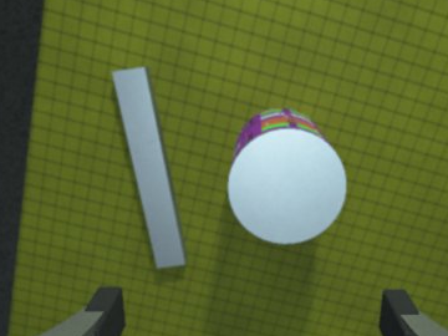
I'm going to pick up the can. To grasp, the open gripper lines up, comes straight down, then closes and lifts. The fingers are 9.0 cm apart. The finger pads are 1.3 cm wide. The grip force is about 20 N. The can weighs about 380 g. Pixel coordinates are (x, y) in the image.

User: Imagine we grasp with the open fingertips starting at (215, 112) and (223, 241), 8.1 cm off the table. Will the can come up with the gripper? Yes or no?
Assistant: No
